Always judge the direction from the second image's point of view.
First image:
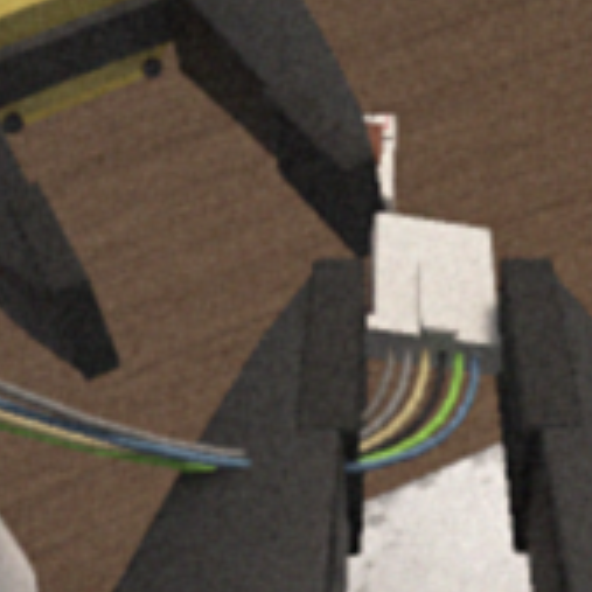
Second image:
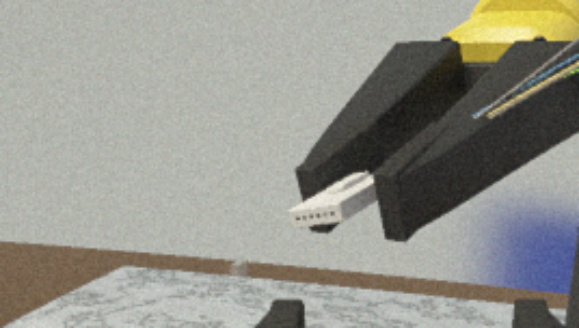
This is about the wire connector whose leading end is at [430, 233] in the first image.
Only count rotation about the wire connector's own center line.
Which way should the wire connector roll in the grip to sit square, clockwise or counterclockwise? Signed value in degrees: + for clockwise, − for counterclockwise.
11.7
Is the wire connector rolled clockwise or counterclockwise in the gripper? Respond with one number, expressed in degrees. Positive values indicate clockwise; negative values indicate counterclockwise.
-11.7
